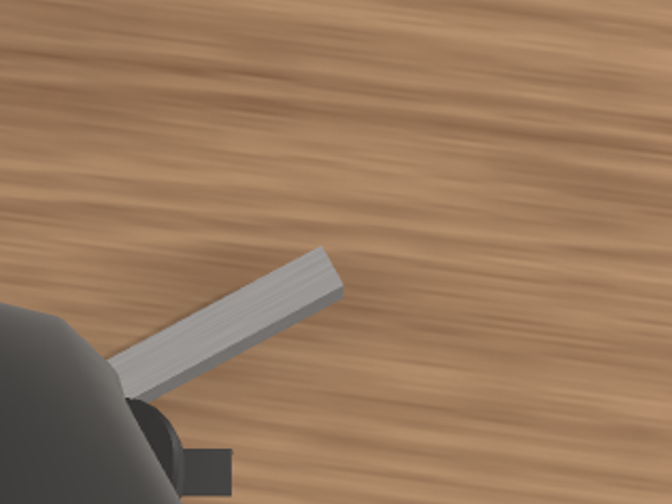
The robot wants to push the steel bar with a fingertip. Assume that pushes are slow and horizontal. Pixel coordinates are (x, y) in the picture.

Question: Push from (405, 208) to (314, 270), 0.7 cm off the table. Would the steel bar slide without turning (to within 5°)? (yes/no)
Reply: yes
